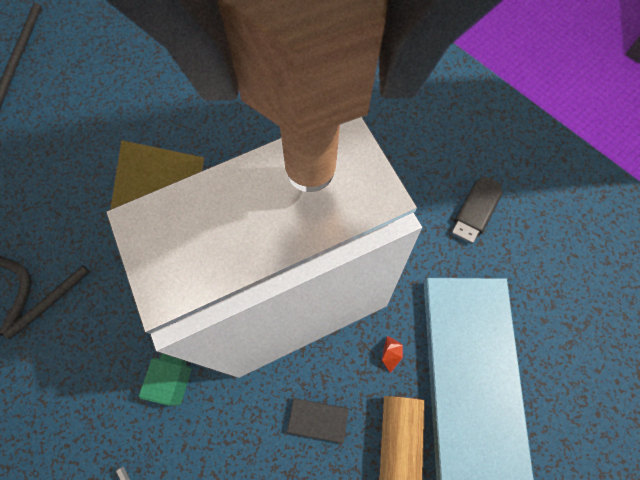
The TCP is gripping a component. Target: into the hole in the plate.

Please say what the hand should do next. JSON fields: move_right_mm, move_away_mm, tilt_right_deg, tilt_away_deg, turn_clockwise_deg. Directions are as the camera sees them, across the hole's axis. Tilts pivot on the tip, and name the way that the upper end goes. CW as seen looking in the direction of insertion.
{"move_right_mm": -0.1, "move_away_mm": 5.7, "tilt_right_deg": -3, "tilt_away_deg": 1, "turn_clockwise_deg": 0}
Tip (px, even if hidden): x=310, y=167
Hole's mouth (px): x=310, y=171
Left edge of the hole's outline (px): x=287, y=173
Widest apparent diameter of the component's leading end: 38 px
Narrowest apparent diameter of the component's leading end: 33 px
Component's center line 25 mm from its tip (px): x=309, y=118
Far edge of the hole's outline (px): x=308, y=151
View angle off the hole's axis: 30°
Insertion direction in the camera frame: [0.04, 0.36, 0.93]
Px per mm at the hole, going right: 3.0
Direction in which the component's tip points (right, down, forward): [-0.01, 0.34, 0.94]
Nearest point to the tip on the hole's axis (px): x=308, y=151
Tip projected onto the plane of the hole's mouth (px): x=312, y=186
